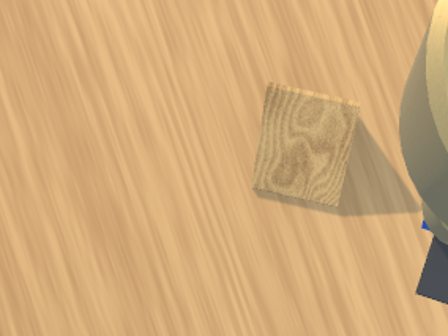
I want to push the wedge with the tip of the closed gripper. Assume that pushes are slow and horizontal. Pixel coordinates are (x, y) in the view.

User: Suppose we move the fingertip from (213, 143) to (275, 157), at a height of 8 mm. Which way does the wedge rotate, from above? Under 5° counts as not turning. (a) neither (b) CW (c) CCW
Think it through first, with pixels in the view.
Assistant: In the view, it goes mostly right.
The center of mass is at (307, 135).
The push's line passes below the center of mass.
Pushing right, below the center of mass, turns it counterclockwise.
Answer: c
